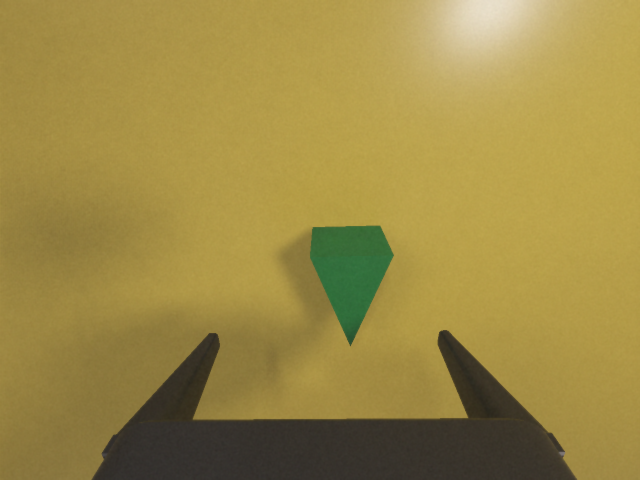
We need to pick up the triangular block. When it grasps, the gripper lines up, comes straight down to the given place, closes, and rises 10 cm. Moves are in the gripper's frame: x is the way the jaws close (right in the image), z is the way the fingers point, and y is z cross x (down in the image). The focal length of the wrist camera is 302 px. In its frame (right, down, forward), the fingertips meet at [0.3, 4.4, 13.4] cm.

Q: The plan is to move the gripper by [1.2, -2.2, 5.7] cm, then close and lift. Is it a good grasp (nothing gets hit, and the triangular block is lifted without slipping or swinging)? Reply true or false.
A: true

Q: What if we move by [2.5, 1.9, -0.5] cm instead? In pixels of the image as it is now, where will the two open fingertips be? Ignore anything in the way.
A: [277, 379] and [492, 377]
